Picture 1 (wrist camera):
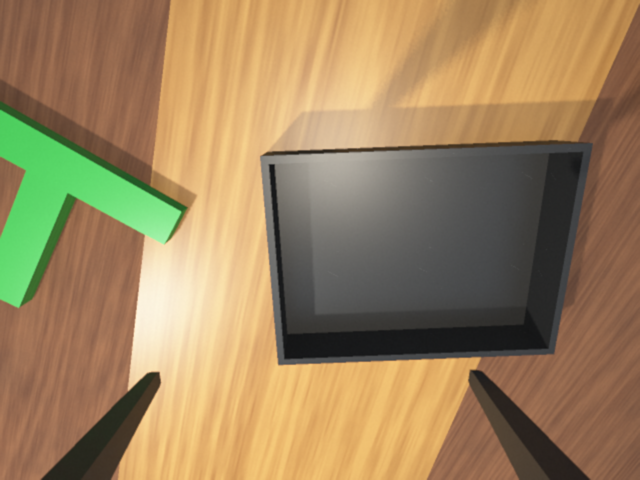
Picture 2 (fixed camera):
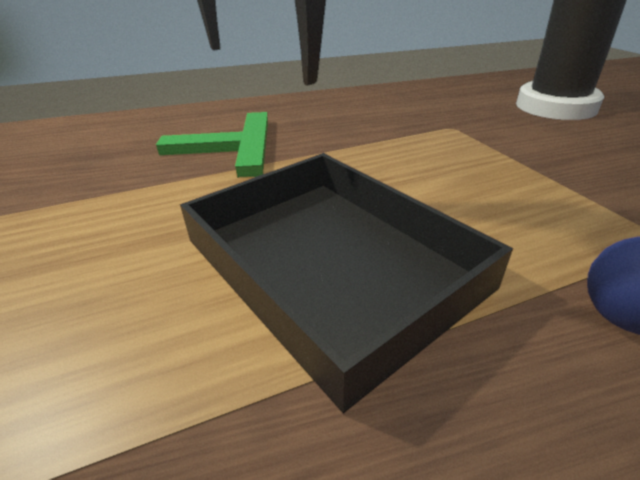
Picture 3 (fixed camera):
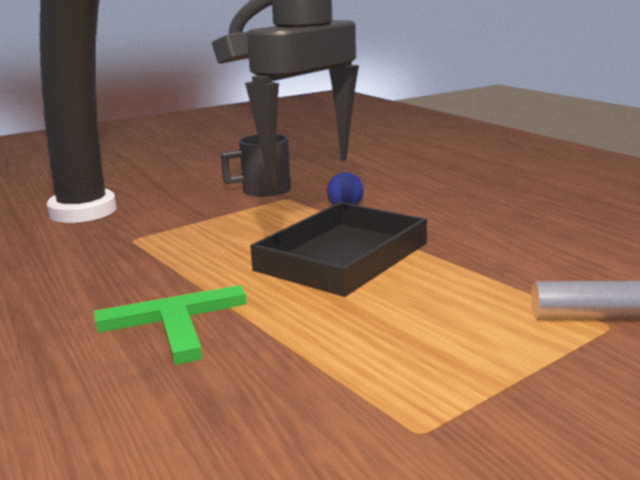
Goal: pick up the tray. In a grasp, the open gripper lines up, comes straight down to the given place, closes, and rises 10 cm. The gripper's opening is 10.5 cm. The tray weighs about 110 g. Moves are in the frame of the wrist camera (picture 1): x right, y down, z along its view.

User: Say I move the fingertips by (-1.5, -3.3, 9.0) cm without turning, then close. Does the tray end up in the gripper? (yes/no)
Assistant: yes

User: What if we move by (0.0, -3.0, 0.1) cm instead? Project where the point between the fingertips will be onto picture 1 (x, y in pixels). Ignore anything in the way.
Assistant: (315, 286)

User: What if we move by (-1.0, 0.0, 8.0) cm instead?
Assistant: (299, 323)

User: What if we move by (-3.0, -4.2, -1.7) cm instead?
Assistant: (211, 254)

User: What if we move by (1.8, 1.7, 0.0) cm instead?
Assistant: (369, 426)
